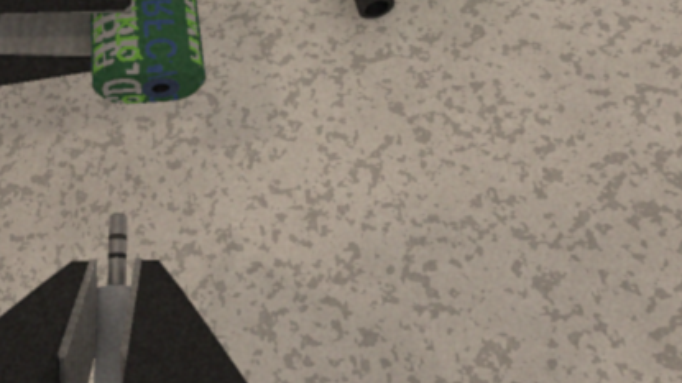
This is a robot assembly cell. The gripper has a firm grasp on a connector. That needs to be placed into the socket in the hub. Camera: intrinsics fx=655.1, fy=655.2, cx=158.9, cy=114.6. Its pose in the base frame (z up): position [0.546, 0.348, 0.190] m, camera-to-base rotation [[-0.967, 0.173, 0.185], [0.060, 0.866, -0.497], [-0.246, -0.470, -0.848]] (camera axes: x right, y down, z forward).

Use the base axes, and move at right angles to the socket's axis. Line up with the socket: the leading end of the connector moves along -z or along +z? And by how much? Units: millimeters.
-z, 3.4 mm

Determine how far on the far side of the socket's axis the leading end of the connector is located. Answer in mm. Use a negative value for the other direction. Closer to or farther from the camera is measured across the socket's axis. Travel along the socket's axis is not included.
-1.0

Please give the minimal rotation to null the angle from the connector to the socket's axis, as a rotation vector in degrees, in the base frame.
[1, 0, 4]

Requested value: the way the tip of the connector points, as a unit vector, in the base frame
[-0.07, -1.00, 0.05]

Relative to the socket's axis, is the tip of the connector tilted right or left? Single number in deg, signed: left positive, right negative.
-4

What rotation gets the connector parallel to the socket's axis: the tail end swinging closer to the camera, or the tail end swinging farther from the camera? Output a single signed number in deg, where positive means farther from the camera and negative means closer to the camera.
-2

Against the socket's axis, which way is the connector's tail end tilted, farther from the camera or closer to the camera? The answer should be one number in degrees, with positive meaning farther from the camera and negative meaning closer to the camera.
2
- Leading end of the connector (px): (118, 214)
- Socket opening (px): (160, 88)
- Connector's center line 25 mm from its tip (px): (114, 353)
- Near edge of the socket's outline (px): (160, 83)
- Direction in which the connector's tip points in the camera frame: [0.00, -0.90, 0.44]
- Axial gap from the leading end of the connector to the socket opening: 27.8 mm
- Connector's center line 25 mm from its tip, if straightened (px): (124, 352)
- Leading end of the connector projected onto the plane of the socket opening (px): (113, 88)
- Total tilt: 4°
